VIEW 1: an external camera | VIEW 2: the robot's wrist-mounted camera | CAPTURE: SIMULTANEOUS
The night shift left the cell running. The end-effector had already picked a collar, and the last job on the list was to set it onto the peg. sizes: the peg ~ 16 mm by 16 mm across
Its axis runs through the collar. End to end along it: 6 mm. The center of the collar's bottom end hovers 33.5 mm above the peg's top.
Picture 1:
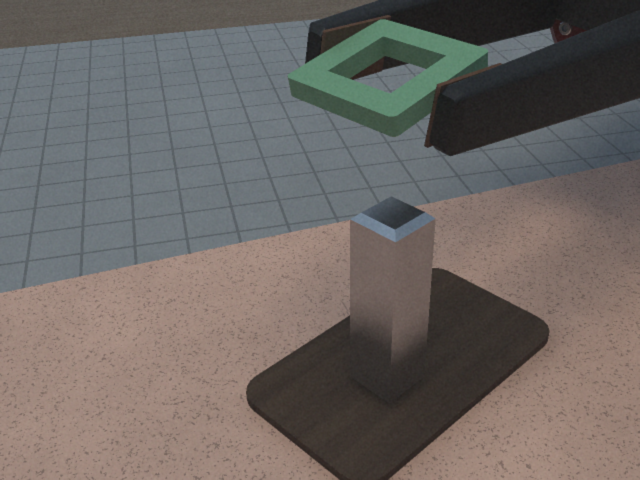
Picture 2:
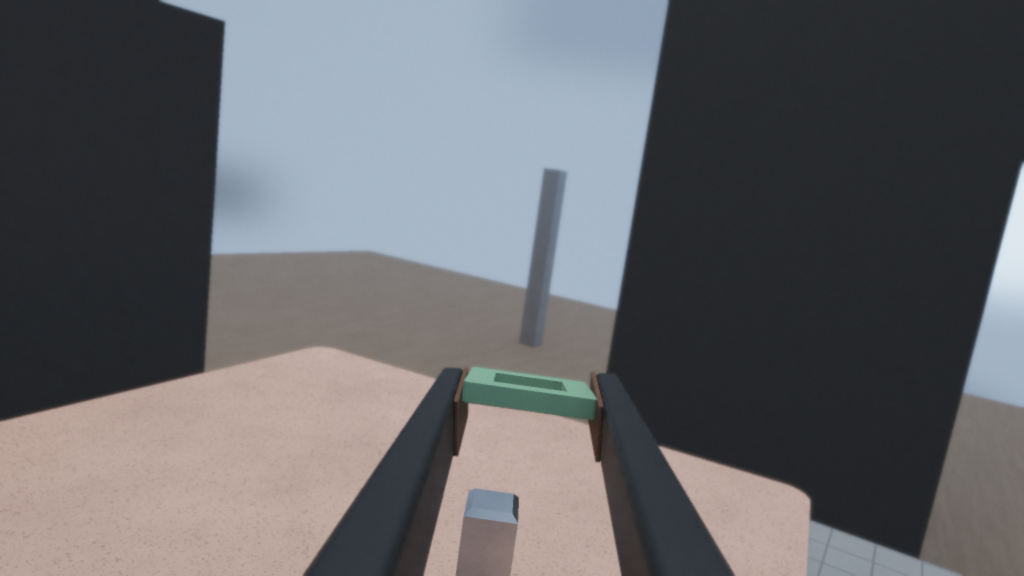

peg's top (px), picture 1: (393, 212)
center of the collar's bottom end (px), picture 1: (388, 83)
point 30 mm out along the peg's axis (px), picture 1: (396, 106)
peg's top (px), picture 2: (493, 500)
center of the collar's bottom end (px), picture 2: (527, 400)
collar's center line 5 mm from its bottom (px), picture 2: (529, 383)
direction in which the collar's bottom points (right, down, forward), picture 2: [-0.14, 0.99, -0.01]
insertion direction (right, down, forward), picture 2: [-0.14, 0.98, 0.16]
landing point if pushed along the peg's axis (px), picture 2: (511, 508)
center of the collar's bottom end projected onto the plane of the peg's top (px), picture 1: (385, 200)
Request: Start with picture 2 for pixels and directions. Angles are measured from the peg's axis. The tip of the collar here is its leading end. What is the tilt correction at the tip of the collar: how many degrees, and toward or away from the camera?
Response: 10° away from the camera
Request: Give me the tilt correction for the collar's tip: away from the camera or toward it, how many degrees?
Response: Away from the camera, 10°
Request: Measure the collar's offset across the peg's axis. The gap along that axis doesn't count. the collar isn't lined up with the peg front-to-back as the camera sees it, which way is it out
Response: forward, toward the camera
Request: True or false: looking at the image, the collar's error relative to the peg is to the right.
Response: True
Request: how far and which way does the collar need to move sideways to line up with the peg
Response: 5.6 mm left
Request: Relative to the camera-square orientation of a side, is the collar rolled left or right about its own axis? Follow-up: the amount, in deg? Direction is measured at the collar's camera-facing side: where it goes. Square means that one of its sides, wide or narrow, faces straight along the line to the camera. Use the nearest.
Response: right, 2°
